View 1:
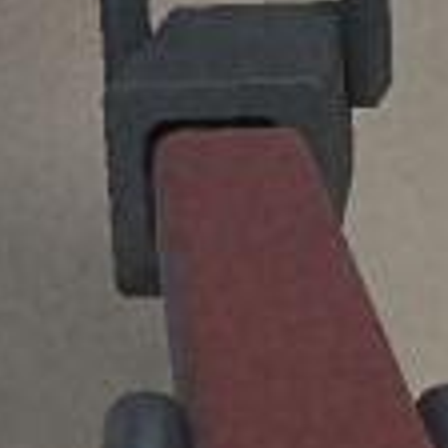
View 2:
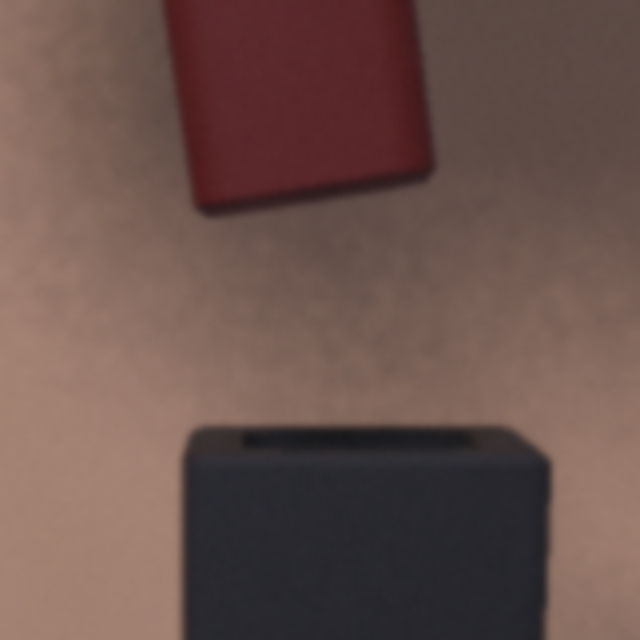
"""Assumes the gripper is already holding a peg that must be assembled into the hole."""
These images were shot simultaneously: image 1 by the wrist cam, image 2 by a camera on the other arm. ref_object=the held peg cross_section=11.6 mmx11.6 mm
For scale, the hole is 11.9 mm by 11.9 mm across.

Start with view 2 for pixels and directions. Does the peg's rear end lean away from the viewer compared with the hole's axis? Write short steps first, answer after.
If it were straight, the peg would be seen about 91° from end-on
It's seen about 93° from end-on
Its rear end leans 93 - 91 = 2° away from the viewer, so its tip points toward the viewer
=> yes

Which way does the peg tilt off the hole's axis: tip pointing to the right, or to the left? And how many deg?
9° right

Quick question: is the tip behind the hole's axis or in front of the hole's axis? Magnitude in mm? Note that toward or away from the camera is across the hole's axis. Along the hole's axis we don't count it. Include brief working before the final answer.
View 2: tip at (315, 197), hole at (359, 439)
View 1: tip at (232, 203), hole at (217, 190)
Let g be the gap along the axis, d the offset away from view 2's camera, and s the offset to the right in view 2
s ≈ -2.3 mm
In view 2 it looks 11.5 mm out along the axis: 1.0 g + 0.08 d = 11.5
In view 1 it looks 0.4 mm out along the axis: 0.24 g + 0.88 d + 0.41 s = 0.4
Solving: g = 11.6 mm, d = -1.6 mm
=> 1.6 mm in front

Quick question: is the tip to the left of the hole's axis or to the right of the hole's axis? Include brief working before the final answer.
Tip at (315, 197), hole at (359, 439)
Gap along the axis ≈ 11.7 mm
Pushed straight in, it lands at (314, 442)
Its miss has a component of 45.6 px to the left
Scale that way ≈ 19.82 px/mm
Offset = 45.6 / 19.82 = 2.3 mm
=> left

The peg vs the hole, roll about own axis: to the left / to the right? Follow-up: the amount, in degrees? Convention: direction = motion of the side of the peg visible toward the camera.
2° left
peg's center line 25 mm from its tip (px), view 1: (257, 299)
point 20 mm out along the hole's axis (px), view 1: (190, 250)
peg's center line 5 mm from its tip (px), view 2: (300, 89)
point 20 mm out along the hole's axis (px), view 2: (365, 16)
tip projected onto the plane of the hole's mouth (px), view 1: (245, 171)

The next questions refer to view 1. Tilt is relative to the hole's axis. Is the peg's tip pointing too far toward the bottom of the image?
No

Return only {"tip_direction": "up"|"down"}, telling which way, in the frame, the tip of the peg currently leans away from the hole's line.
{"tip_direction": "up"}
